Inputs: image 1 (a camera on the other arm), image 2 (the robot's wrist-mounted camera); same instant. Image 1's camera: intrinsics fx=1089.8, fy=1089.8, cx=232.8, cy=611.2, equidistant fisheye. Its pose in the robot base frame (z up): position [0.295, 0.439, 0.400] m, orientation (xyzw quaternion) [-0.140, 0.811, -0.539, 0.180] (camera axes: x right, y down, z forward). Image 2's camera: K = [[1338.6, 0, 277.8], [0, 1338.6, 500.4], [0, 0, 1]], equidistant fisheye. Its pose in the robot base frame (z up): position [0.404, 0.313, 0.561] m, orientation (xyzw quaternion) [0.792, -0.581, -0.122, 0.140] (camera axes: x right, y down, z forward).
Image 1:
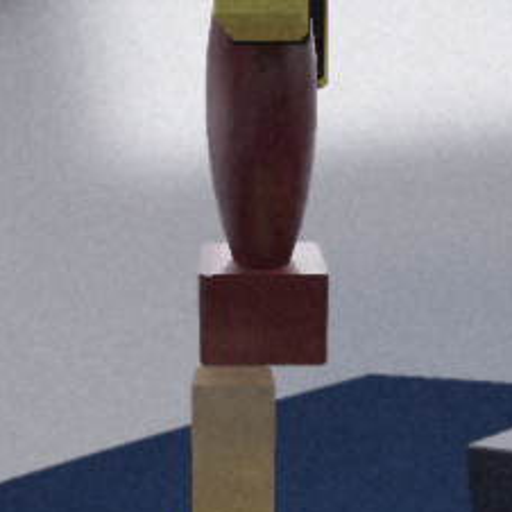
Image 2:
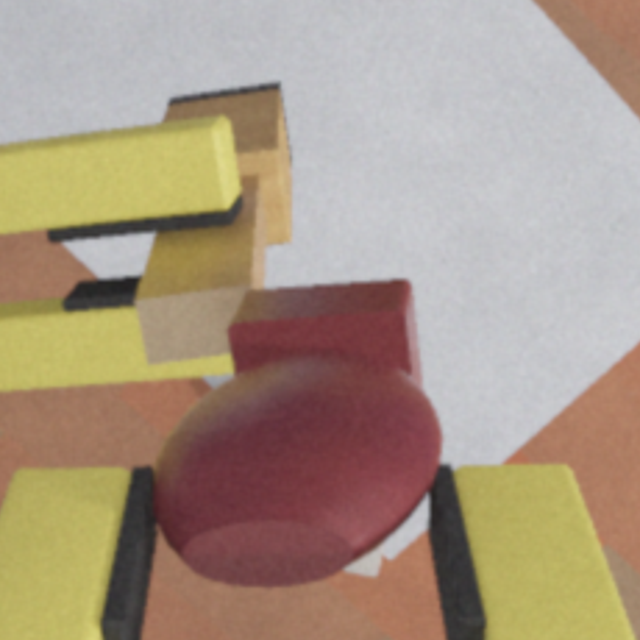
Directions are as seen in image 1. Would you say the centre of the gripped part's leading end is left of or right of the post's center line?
Right
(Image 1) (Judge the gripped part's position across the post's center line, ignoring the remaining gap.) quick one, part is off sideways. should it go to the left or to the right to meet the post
to the left
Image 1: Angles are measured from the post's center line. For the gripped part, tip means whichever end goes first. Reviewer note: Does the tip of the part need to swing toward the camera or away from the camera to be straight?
The tip needs to swing 9° toward the camera.
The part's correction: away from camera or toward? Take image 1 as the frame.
Toward the camera.
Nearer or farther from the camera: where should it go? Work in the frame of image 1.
nearer
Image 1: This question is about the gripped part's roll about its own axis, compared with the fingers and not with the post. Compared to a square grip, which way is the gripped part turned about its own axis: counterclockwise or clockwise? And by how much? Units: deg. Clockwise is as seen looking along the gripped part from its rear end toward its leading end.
7° counterclockwise
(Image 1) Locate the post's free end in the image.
(233, 375)
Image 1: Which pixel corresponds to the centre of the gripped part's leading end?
(261, 343)
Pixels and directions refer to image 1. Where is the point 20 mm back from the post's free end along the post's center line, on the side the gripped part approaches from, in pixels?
(233, 216)
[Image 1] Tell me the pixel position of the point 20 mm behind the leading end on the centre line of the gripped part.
(261, 204)
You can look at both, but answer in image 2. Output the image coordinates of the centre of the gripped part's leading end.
(334, 339)
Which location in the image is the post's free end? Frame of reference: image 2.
(198, 325)
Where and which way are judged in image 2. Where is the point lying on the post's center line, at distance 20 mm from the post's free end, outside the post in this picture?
(189, 384)
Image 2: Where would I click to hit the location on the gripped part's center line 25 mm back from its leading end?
(309, 419)
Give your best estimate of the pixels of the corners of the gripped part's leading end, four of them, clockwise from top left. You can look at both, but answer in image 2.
(243, 289), (412, 276), (424, 390), (260, 400)
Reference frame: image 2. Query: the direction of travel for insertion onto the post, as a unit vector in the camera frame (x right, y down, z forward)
[0.01, -0.49, 0.87]
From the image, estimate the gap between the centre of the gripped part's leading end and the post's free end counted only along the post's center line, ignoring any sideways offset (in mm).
2.0
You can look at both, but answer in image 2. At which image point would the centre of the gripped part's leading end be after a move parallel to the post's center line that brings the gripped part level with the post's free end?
(333, 334)
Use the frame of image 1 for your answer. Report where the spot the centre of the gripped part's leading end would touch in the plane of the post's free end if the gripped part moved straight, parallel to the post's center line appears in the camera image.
(261, 356)
